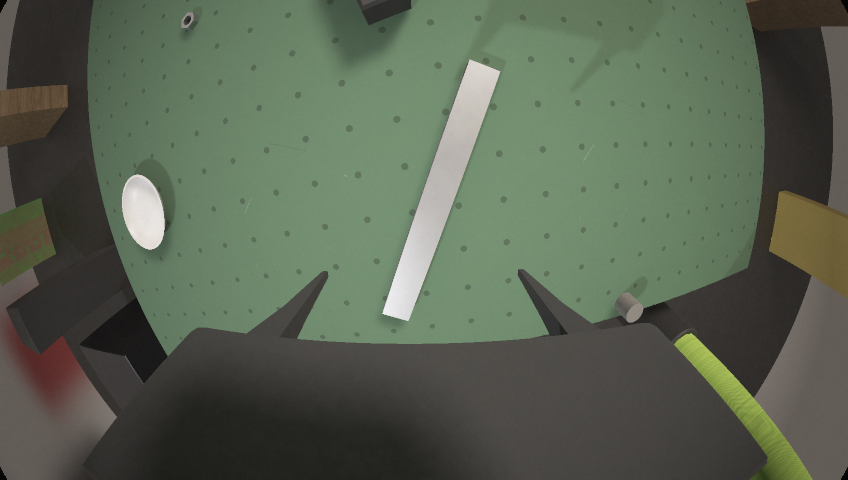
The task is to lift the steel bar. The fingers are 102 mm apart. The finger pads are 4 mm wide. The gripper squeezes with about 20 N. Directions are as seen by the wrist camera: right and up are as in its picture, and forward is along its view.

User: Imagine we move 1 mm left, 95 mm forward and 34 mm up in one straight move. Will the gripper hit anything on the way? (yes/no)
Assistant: no

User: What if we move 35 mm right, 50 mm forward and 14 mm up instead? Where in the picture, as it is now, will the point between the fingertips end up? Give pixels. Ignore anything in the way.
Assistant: (473, 244)

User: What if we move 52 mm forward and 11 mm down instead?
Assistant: (423, 281)

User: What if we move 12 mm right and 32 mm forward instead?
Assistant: (442, 268)

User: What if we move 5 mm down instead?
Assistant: (423, 283)

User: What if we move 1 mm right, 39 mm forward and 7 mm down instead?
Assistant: (424, 277)

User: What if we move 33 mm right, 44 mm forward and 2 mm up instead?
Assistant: (472, 263)

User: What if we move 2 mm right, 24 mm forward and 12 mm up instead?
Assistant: (426, 250)

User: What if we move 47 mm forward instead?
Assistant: (423, 266)
